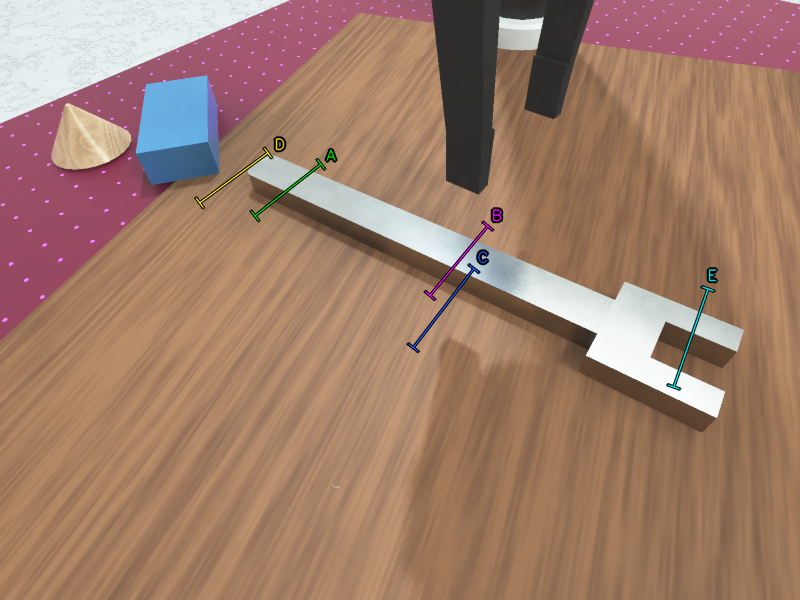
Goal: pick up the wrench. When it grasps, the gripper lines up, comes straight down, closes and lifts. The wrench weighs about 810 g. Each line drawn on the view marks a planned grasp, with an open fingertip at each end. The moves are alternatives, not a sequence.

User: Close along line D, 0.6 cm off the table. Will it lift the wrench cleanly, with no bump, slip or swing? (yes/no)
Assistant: no

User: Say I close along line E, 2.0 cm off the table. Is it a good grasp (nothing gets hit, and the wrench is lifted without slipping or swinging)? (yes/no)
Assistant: no

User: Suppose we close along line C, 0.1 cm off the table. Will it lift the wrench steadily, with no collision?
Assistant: No.

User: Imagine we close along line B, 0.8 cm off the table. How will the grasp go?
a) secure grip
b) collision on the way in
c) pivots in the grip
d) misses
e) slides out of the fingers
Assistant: a
